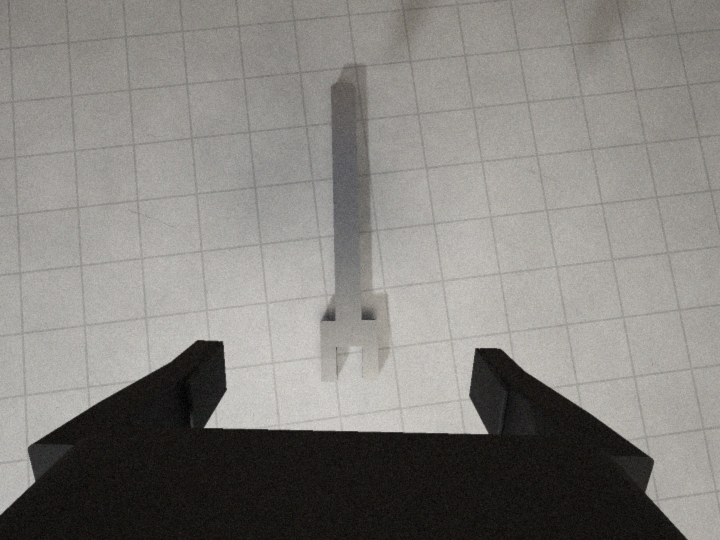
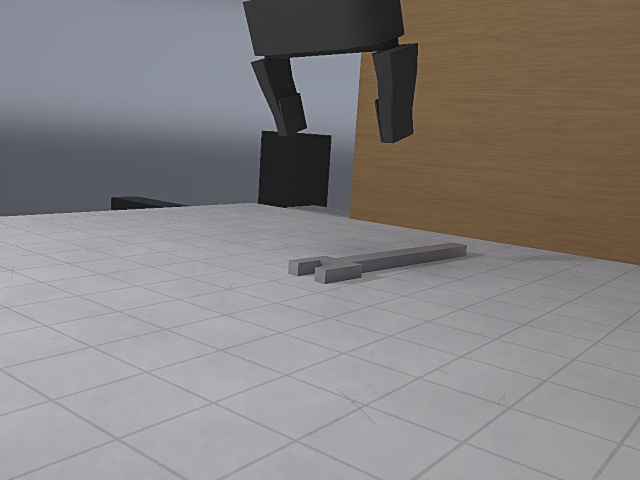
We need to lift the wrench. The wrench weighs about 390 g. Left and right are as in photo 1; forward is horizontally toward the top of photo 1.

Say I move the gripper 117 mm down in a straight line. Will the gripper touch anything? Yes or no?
Yes
